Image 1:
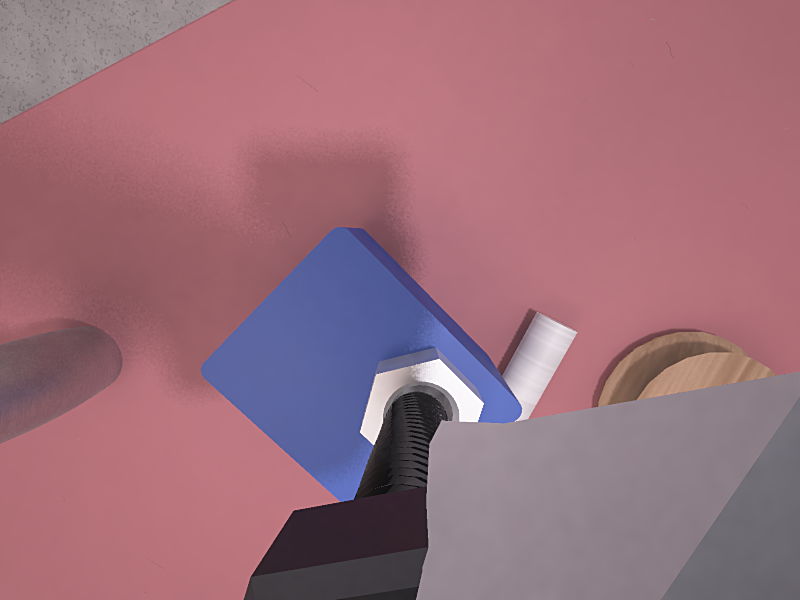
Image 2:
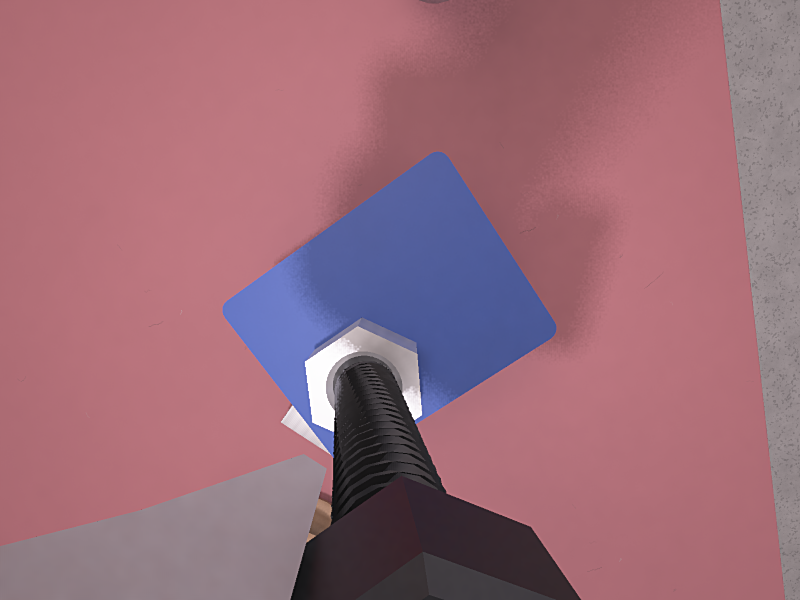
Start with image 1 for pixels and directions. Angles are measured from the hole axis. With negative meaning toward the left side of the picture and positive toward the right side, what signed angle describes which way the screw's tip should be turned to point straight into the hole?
-3°
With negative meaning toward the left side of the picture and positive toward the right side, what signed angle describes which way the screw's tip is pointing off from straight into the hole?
+3°
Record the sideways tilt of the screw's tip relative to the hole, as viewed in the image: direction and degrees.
Right, 3°
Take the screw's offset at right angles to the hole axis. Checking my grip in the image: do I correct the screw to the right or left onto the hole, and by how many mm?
Right, 1.4 mm
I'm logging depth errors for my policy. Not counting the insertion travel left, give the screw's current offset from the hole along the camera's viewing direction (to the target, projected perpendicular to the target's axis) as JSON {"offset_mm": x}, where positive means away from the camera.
{"offset_mm": -1.1}
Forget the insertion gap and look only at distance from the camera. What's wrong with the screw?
Too close to the camera.
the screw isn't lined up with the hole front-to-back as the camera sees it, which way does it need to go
back, away from the camera
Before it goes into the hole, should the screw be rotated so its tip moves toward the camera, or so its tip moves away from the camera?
It should be rotated so its tip moves toward the camera.
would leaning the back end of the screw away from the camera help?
yes
